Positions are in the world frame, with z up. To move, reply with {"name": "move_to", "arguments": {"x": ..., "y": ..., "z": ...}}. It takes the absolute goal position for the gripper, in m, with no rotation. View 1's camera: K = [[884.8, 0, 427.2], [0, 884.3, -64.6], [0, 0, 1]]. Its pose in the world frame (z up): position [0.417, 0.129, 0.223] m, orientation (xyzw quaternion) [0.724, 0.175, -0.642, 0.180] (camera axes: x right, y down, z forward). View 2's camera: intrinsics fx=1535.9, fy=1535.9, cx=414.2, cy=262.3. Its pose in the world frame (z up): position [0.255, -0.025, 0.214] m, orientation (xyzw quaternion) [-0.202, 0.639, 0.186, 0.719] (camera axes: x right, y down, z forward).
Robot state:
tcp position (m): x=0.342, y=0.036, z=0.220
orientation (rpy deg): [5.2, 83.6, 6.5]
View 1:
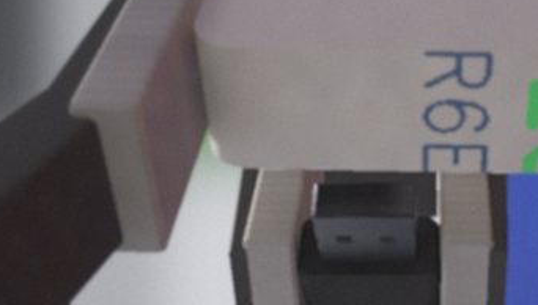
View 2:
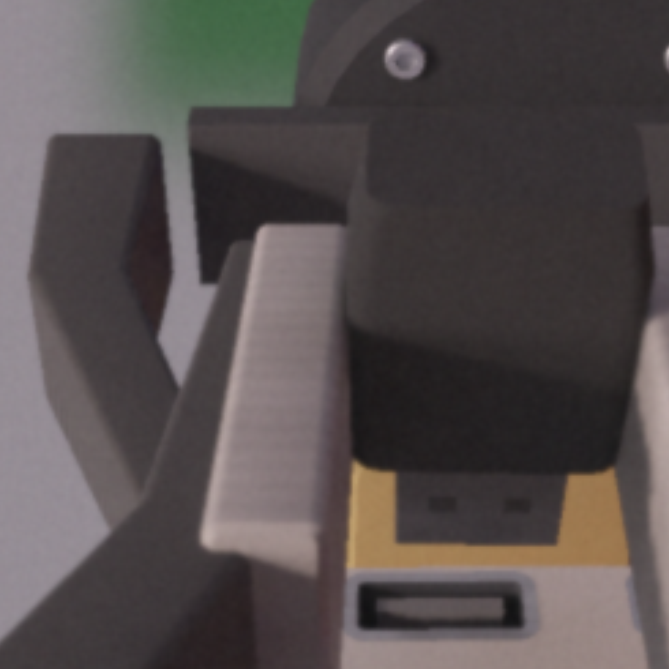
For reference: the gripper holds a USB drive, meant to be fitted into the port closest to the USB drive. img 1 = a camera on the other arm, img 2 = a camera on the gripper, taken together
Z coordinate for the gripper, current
0.220

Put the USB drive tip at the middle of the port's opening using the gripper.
{"name": "move_to", "arguments": {"x": 0.340, "y": 0.043, "z": 0.222}}
